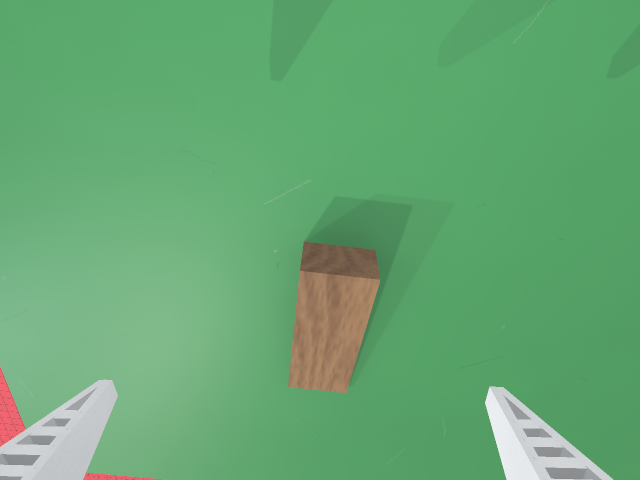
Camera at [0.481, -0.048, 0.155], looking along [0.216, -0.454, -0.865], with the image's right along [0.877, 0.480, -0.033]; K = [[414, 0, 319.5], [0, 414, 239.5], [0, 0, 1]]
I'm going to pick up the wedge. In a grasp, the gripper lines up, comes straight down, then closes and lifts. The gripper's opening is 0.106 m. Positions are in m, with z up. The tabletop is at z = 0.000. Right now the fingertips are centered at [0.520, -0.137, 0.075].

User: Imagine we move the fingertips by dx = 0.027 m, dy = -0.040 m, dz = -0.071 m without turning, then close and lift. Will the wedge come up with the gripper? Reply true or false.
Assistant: true

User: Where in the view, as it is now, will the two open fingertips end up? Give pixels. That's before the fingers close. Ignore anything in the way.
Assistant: [213, 337] and [430, 341]

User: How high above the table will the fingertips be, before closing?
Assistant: 0.004 m
